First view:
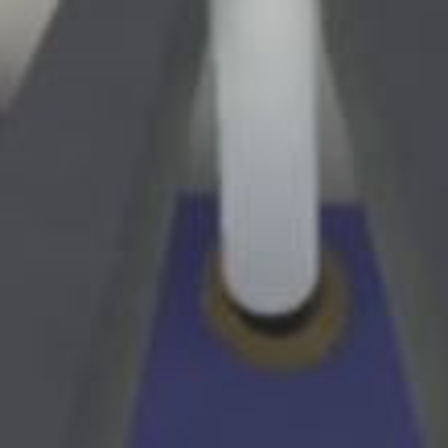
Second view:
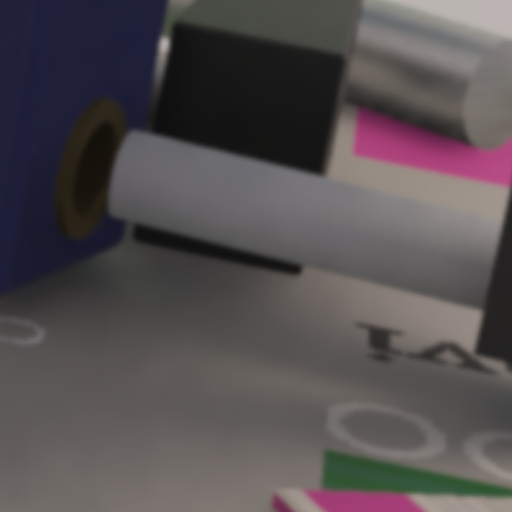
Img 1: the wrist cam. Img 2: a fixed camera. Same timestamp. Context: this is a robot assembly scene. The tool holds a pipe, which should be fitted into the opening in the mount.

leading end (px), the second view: (123, 173)
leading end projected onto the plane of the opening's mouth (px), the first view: (267, 288)
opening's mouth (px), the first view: (274, 286)
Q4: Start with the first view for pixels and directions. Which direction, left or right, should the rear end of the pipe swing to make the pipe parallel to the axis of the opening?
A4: right
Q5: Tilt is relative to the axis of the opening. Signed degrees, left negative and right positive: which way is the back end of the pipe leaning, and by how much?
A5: -7°
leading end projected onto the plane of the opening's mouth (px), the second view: (99, 166)
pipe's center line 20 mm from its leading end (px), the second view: (273, 211)
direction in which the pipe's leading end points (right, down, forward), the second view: [-0.95, -0.24, 0.21]
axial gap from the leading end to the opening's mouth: 3 mm
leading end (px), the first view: (270, 267)
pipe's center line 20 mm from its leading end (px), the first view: (267, 141)
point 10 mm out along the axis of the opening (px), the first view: (283, 226)
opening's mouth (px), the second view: (95, 169)
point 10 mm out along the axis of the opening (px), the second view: (167, 189)
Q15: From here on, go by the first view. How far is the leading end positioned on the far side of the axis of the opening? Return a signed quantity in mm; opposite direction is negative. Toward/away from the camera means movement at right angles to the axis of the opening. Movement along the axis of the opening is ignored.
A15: 0
